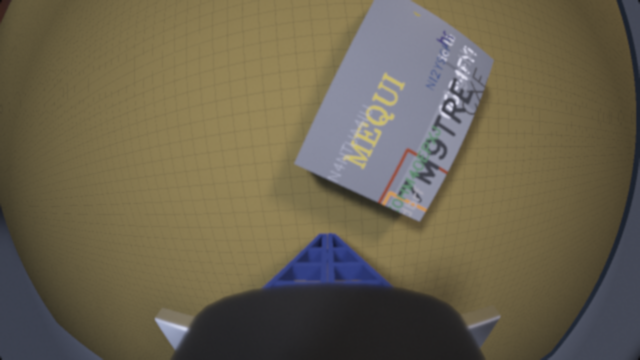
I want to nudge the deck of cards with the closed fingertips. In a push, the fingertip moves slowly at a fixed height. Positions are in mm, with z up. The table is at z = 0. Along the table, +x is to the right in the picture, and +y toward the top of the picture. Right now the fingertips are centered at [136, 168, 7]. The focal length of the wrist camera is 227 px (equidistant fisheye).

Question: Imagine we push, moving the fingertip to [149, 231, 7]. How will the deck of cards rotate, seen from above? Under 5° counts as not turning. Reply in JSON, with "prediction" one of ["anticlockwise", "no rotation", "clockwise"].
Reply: {"prediction": "clockwise"}
